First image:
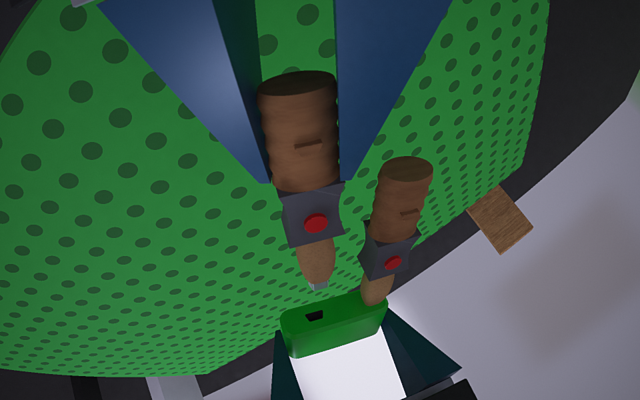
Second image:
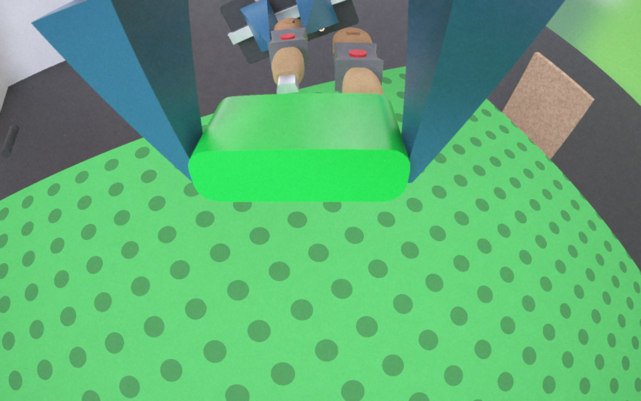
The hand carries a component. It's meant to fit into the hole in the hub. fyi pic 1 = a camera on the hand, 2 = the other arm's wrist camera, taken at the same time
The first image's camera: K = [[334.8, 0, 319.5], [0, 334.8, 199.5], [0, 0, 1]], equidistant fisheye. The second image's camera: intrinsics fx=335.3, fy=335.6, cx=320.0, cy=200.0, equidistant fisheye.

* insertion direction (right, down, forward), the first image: [-0.02, 0.72, 0.69]
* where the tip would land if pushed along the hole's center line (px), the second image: (279, 121)
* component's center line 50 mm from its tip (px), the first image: (310, 207)
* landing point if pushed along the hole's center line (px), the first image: (318, 311)
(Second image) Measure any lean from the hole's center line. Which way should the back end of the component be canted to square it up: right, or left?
It should be canted right.
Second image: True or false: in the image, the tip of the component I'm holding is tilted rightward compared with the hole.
True
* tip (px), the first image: (319, 285)
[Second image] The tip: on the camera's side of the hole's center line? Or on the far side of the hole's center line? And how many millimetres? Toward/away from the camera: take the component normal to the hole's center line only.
far side, 1.2 mm
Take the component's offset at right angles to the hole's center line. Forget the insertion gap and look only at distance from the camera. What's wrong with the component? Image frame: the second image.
Too far from the camera.
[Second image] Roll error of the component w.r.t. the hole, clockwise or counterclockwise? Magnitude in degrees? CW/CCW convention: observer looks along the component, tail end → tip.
clockwise, 3 deg
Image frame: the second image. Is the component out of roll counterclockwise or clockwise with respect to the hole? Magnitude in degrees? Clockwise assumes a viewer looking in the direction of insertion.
clockwise, 3 deg
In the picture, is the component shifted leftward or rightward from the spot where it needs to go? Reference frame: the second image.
It's shifted rightward.
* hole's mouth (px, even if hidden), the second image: (271, 115)
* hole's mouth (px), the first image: (314, 316)
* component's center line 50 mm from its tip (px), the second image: (289, 48)
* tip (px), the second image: (287, 88)
